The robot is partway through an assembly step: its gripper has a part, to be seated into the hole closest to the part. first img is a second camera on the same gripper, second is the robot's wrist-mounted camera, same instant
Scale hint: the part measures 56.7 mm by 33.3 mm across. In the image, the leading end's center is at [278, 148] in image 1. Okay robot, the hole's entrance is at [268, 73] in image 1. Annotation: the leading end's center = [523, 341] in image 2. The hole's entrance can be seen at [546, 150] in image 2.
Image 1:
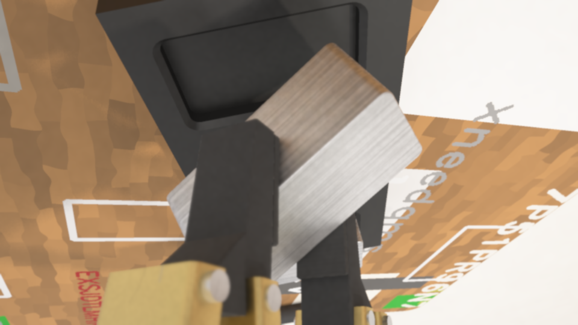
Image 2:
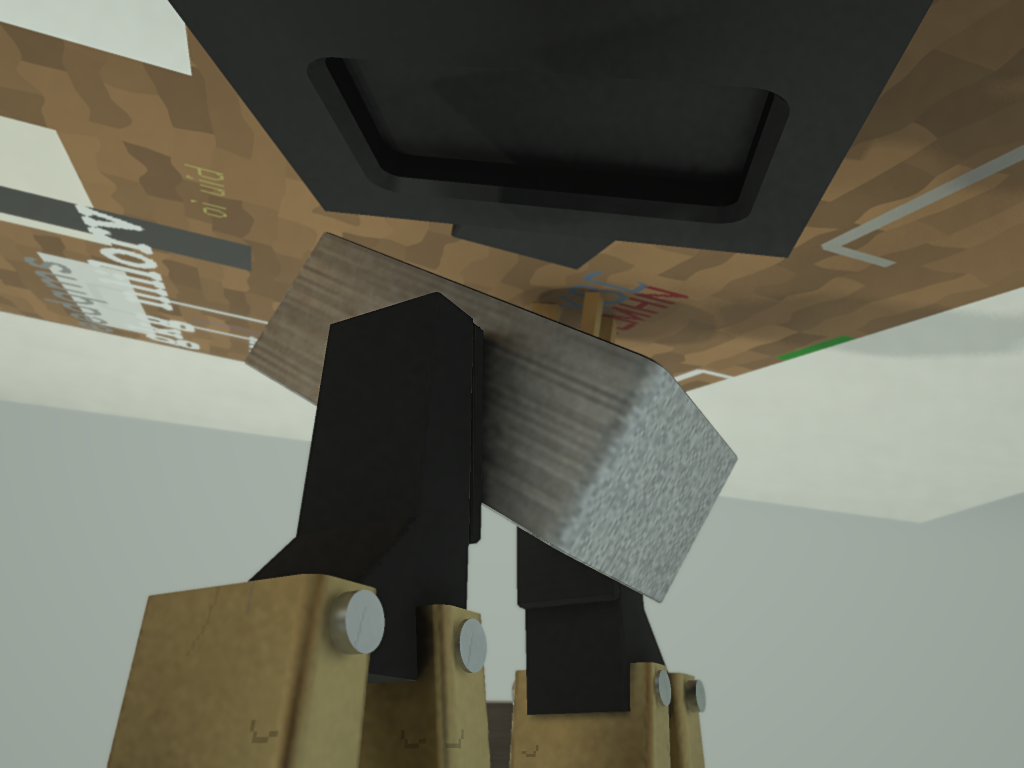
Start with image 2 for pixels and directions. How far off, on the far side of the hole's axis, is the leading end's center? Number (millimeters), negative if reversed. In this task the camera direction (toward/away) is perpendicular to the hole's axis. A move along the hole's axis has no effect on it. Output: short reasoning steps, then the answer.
Image 2: leading end at [523, 341], hole at [546, 150]
Image 1: leading end at [278, 148], hole at [268, 73]
Let g be the gap along the axis, d the offset away from image 2's camera, and s the offset to the right in image 2
s ≈ 1.1 mm
In image 2 it looks 24.9 mm out along the axis: 0.88 g + 0.47 d = 24.9
In image 1 it looks 20.0 mm out along the axis: 0.66 g - 0.74 d - 0.1 s = 20.0
Solving: g = 29.0 mm, d = -1.3 mm
=> -1.3

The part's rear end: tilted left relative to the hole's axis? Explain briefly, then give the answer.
Leading end at [523, 341]
10 mm back along its center line: [487, 405]
If it were straight, that would be at [512, 413]
The difference has a component of 26.6 px left
At about 7.54 px/mm, that's 26.6 / 7.54 = 3.5 mm
Its rear end leans asin(3.5 / 10) = 20° that way, so its leading end points right
=> yes

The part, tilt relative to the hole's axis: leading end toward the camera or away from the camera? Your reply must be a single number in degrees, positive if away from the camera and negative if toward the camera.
-5

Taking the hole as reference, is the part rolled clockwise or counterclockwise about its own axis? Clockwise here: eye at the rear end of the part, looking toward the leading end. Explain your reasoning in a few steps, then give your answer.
Across its leading end, its midline runs from [386, 283] to [708, 418]
Matched to the hole, that would run from [350, 250] to [716, 442]
So it's rolled about 24° counterclockwise
=> counterclockwise
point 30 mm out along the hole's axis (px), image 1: [282, 148]
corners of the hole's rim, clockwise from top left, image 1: [156, 47], [361, 6], [359, 95], [193, 128]
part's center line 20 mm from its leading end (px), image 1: [317, 199]
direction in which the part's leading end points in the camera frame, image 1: [-0.50, -0.65, 0.58]
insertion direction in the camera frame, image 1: [-0.16, -0.79, 0.60]
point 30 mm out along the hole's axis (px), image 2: [514, 350]
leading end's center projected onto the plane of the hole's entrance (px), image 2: [554, 147]
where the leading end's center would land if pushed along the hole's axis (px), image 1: [265, 77]

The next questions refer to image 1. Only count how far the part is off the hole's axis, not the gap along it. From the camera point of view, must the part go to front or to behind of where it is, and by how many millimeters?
To front, 1.2 mm
